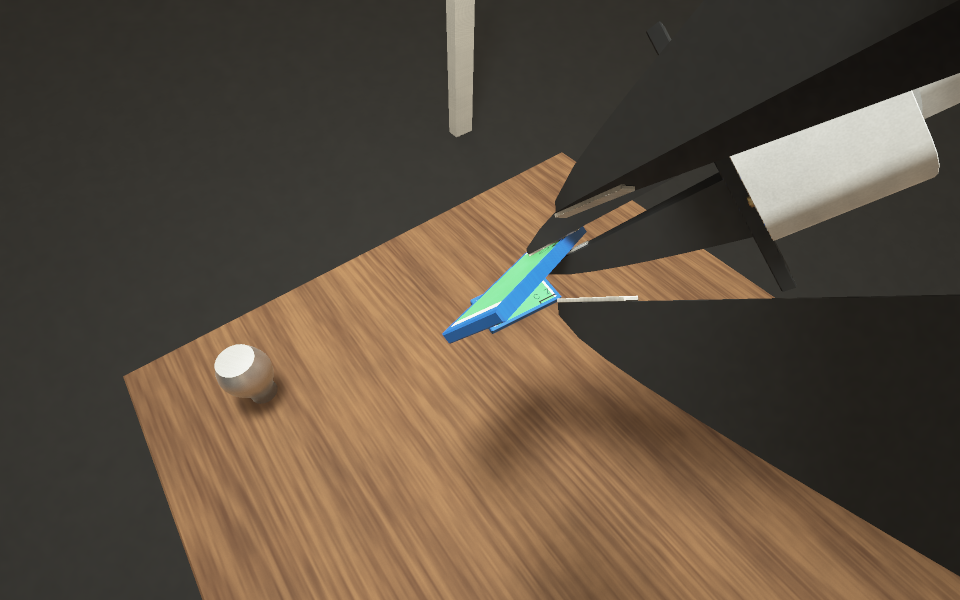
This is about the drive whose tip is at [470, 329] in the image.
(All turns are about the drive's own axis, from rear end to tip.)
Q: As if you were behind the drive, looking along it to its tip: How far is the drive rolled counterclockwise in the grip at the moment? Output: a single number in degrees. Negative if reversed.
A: -2.3
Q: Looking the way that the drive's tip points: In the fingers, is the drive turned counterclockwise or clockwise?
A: Clockwise
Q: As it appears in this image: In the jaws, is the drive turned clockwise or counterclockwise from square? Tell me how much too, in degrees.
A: Counterclockwise, 2.3°
